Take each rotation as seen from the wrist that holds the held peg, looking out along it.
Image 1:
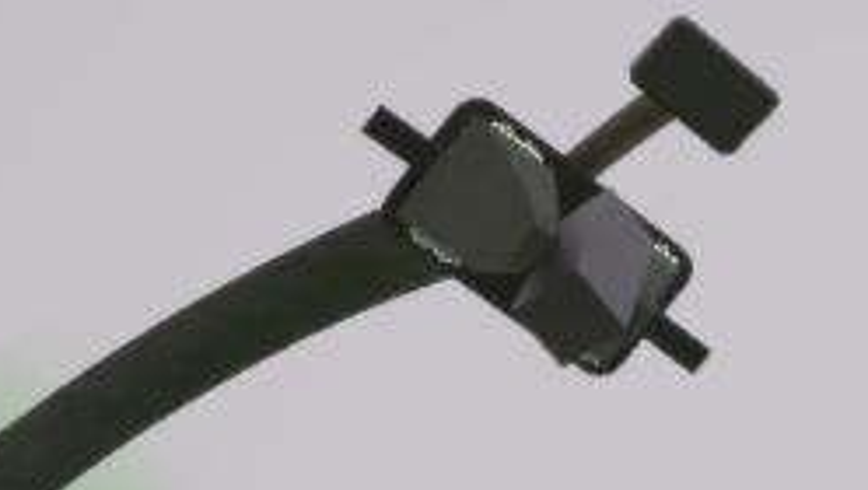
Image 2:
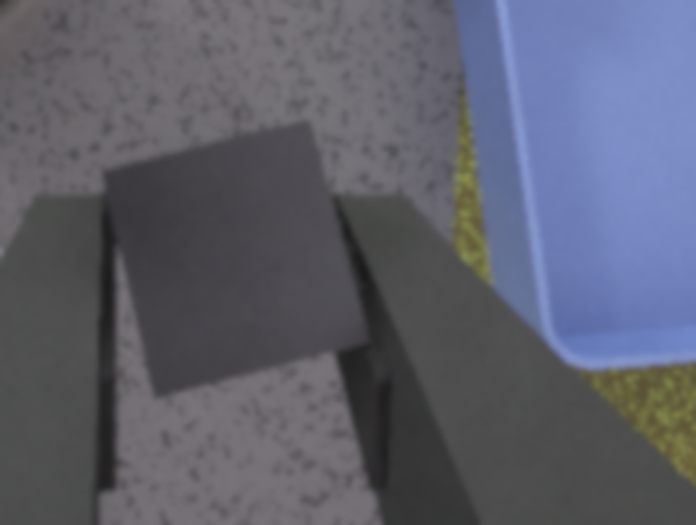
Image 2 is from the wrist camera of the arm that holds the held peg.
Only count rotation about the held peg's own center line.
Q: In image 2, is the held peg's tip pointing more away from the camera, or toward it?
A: away

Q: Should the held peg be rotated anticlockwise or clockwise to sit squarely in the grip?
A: clockwise

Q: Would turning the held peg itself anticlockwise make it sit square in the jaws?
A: no
